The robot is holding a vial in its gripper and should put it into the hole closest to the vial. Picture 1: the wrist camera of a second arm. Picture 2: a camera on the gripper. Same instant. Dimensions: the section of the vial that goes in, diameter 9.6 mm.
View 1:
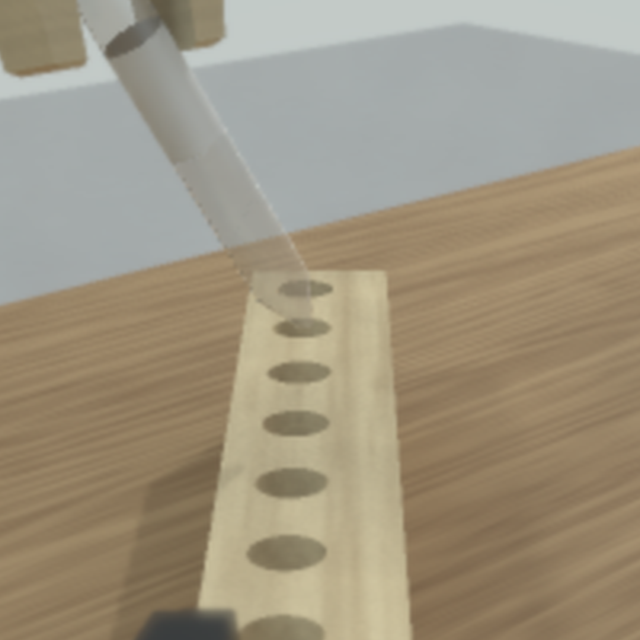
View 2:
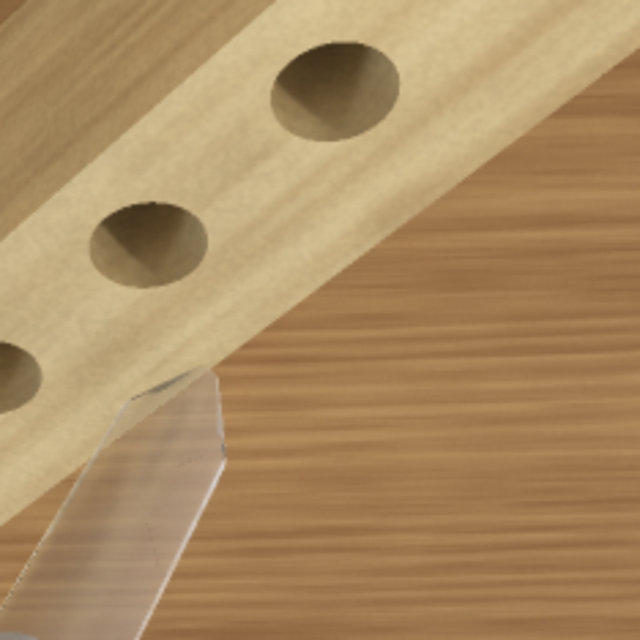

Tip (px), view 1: [306, 325]
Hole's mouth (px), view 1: [295, 423]
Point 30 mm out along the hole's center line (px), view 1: [287, 245]
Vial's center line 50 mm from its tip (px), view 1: [142, 53]
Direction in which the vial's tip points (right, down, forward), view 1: [0.42, 0.62, 0.66]
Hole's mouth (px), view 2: [148, 246]
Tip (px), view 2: [205, 377]
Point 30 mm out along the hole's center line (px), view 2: [189, 512]
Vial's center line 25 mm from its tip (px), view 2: [92, 582]
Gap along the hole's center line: 16.2 mm
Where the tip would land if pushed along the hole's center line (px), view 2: [181, 245]
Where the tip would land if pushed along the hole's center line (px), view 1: [310, 418]

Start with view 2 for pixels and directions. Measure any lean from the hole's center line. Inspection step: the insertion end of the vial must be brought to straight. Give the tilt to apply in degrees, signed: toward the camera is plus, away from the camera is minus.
13°

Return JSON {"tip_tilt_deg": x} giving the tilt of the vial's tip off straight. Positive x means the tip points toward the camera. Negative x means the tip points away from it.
{"tip_tilt_deg": -13}

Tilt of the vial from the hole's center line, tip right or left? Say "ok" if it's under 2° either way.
Right

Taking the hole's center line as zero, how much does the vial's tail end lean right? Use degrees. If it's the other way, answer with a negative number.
-26

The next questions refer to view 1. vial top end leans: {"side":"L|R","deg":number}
{"side":"L","deg":26}

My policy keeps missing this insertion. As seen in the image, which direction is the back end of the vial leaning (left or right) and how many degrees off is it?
Left, 26 degrees

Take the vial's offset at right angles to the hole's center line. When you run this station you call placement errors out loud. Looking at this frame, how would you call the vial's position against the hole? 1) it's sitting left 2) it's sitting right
2
